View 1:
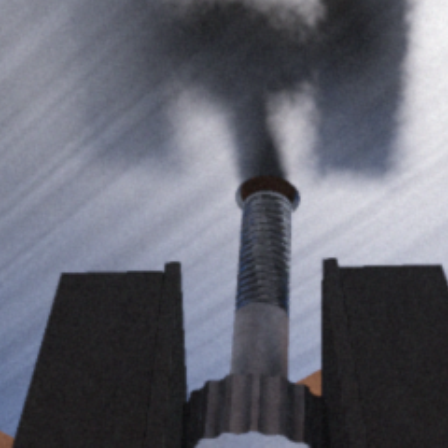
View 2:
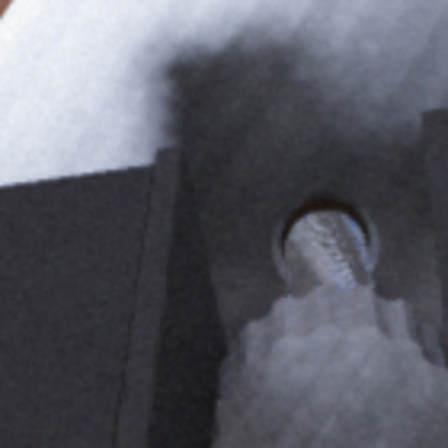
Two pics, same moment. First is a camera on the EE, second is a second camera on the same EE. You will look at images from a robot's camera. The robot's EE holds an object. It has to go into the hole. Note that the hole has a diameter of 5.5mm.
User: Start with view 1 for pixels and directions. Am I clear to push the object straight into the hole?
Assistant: Yes. It's lined up and straight, so slide it straight in.
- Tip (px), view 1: [267, 207]
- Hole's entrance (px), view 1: [267, 198]
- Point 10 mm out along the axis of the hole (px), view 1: [263, 281]
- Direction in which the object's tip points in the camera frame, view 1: [0.06, -0.60, 0.80]
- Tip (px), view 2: [325, 249]
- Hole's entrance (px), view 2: [325, 245]
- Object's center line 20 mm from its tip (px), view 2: [338, 392]
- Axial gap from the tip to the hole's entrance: 1.0 mm
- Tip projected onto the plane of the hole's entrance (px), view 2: [325, 243]
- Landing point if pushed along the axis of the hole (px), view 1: [267, 198]
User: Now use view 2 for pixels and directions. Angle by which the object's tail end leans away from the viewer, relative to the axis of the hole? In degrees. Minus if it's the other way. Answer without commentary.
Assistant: 0
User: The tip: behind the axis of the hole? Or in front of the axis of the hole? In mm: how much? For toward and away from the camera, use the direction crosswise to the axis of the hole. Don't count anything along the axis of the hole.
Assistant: In front, 0.1 mm
